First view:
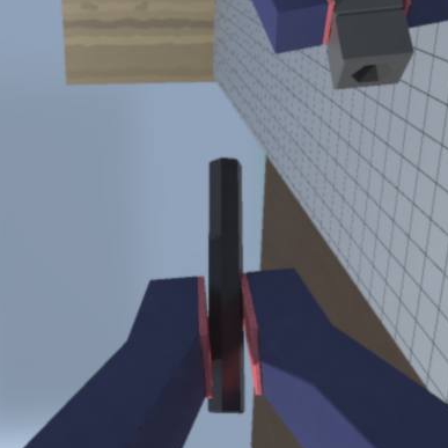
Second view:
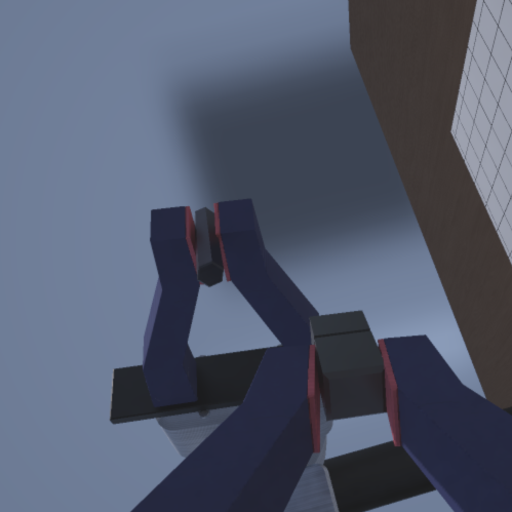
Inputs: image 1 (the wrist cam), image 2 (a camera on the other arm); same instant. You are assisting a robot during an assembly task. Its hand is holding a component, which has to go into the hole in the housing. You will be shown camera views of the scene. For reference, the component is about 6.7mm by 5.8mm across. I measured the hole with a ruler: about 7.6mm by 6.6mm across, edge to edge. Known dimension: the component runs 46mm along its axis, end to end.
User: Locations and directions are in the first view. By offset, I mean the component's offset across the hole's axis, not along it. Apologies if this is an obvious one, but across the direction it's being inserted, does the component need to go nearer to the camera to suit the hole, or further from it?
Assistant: nearer
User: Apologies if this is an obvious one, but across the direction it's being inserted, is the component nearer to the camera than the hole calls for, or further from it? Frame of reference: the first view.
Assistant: further
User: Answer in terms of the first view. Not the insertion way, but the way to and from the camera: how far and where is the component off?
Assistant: 10.4 mm too far from the camera
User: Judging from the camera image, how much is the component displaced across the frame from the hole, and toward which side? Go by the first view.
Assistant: 29.3 mm toward the left
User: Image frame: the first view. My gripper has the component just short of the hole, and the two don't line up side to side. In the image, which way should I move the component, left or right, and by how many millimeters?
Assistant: Right, 29.3 mm
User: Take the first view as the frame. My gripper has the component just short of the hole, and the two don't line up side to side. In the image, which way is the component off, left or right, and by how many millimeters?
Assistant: Left, 29.3 mm
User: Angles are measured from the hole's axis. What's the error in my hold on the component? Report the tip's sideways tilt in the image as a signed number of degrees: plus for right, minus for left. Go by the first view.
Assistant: 5.1°
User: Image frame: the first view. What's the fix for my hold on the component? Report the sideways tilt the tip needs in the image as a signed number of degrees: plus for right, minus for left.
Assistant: -5.1°
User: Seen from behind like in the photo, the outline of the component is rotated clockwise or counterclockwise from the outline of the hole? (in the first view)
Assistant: clockwise
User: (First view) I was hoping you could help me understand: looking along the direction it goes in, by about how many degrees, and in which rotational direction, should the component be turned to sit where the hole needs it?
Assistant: 16.7° counterclockwise
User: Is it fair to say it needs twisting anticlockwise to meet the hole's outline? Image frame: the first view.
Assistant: Yes
